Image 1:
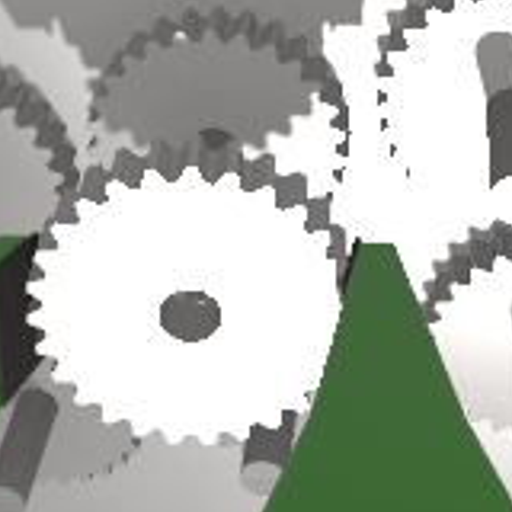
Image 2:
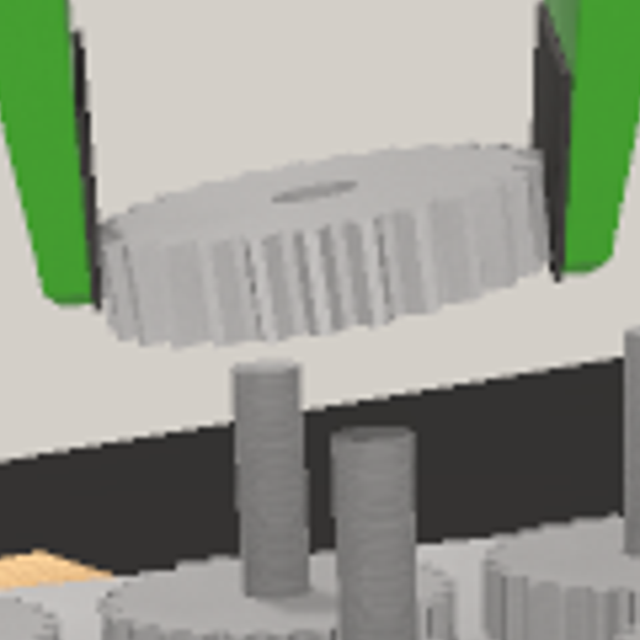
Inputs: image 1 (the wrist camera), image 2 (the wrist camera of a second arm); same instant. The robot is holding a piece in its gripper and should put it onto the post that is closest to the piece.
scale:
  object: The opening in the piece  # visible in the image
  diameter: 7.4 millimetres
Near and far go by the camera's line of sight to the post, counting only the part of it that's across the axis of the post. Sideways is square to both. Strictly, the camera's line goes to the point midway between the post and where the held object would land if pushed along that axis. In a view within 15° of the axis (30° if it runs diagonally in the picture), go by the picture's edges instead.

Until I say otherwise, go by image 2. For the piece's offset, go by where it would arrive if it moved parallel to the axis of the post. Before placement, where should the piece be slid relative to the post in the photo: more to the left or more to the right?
It should be slid more to the right.
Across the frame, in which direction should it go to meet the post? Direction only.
right
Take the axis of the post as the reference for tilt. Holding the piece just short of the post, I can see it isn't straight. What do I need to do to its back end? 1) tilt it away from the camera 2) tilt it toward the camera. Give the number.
1
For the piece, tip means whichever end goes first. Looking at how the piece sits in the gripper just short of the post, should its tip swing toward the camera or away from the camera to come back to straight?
Its tip should swing 3° toward the camera.
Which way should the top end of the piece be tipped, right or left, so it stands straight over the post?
It should be tipped right.
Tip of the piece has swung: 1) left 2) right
2
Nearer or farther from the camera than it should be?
nearer
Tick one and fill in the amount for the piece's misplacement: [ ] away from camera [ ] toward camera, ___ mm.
Toward camera, 3.7 mm
